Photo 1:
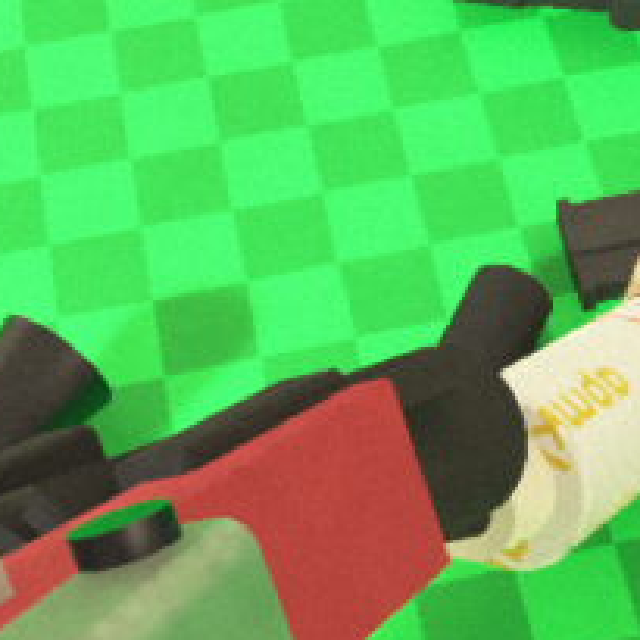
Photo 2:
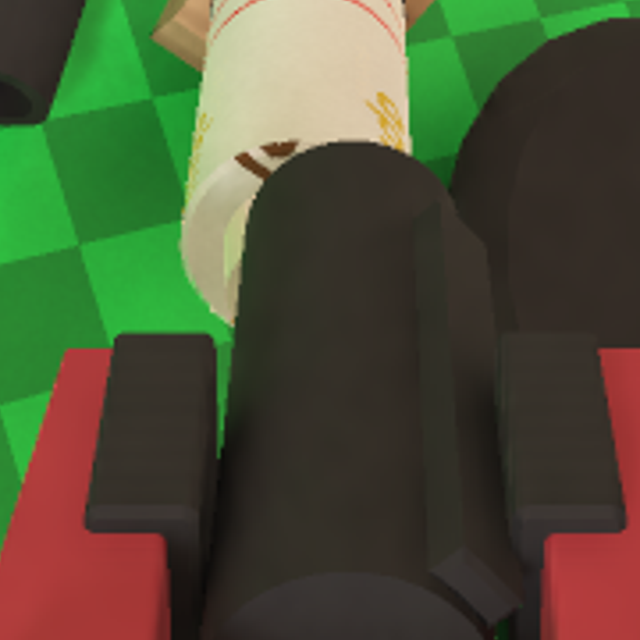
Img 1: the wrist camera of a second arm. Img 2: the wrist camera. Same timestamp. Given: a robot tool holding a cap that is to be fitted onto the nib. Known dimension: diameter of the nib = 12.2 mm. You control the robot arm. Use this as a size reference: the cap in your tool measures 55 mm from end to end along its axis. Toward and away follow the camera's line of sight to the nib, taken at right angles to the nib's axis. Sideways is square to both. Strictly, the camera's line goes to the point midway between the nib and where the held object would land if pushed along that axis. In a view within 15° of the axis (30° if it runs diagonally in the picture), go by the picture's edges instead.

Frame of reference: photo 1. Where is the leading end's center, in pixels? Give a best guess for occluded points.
[449, 432]
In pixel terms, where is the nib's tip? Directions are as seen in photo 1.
[438, 525]
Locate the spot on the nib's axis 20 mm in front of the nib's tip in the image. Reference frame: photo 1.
[319, 607]
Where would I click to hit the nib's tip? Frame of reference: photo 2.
[293, 330]
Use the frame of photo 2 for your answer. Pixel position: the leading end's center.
[352, 237]
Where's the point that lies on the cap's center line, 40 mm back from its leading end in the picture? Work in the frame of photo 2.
[349, 537]
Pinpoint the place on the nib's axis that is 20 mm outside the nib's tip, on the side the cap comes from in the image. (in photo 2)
[285, 484]
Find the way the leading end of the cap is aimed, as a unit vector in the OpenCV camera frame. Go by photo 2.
[0.00, -0.37, 0.93]
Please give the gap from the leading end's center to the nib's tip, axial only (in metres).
0.001 m
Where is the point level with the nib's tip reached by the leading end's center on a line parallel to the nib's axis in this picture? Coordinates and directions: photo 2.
[352, 232]
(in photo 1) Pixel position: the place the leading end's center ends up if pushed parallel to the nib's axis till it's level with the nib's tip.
[452, 430]
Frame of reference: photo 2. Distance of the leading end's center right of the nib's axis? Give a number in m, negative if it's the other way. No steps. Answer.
0.004
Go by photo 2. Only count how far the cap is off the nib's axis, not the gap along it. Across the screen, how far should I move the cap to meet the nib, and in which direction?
4 mm to the left
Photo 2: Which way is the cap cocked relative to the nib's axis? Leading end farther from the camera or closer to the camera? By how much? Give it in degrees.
farther, 3°
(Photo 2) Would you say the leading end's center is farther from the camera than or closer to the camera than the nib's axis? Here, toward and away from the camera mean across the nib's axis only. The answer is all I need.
closer
